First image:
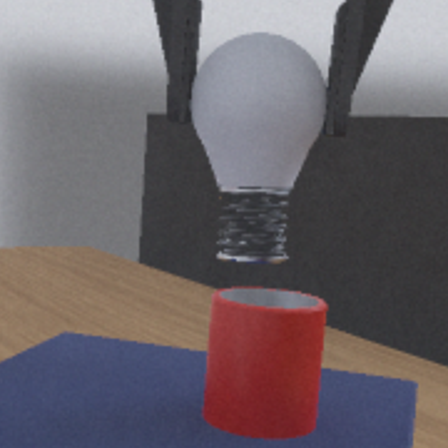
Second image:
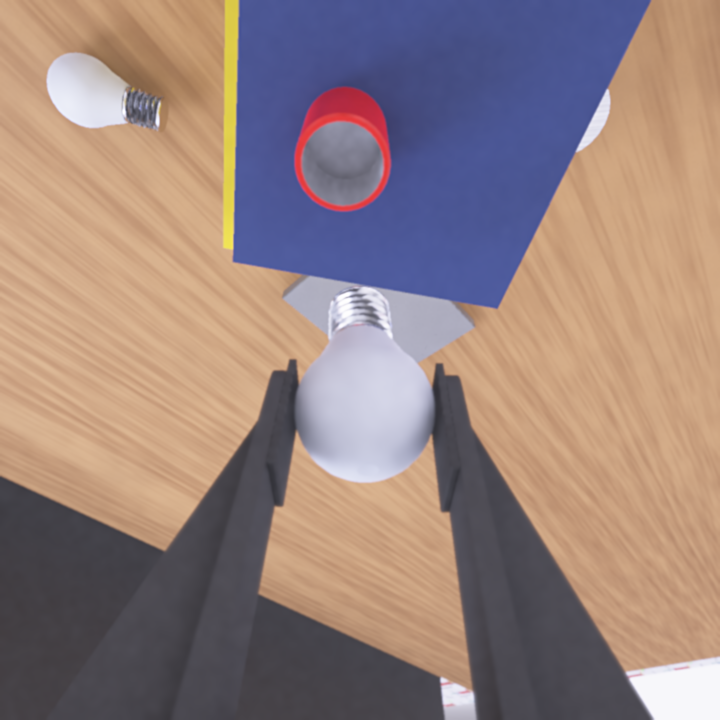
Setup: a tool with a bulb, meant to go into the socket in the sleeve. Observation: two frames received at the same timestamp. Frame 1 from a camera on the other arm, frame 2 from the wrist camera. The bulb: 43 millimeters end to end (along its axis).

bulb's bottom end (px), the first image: [252, 259]
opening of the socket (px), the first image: [269, 297]
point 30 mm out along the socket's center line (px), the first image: [285, 103]
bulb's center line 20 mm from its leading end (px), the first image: [256, 155]
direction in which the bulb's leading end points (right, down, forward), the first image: [-0.03, 1.00, 0.09]
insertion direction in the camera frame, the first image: [-0.06, 0.99, 0.15]
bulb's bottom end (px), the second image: [359, 308]
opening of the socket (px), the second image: [342, 166]
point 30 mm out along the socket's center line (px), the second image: [335, 243]
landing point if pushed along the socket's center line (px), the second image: [359, 304]
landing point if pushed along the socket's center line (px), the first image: [251, 267]
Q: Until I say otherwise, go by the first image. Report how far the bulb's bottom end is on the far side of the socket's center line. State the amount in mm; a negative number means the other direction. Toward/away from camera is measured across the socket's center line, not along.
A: 31.8
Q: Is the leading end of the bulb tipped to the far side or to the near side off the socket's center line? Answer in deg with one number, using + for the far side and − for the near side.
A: -3
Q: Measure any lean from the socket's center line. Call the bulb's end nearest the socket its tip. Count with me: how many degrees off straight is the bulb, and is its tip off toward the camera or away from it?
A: 3 degrees, toward the camera.
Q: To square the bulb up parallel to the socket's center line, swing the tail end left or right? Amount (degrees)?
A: right, 2°
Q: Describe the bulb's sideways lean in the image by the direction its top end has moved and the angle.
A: Left, 2°
